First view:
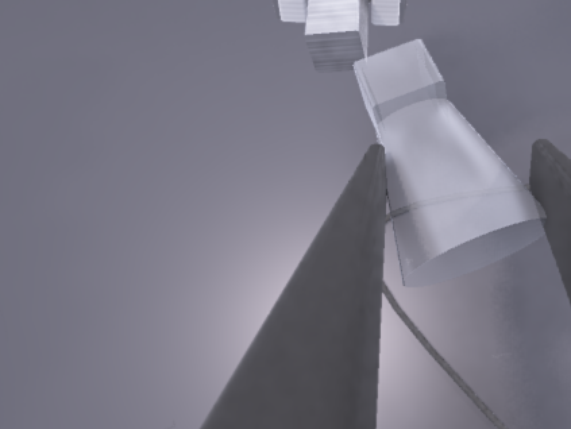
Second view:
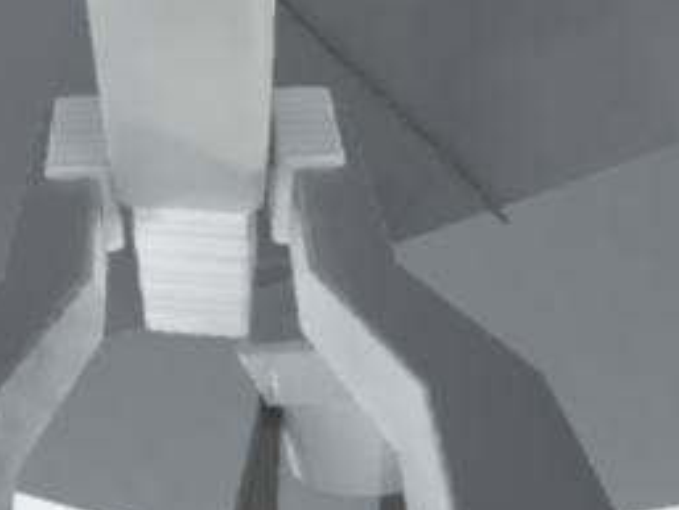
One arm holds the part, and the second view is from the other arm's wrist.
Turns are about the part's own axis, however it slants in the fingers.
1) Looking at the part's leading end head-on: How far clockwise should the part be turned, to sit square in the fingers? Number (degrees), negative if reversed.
-6

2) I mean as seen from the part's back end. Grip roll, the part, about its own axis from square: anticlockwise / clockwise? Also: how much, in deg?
anticlockwise, 6°
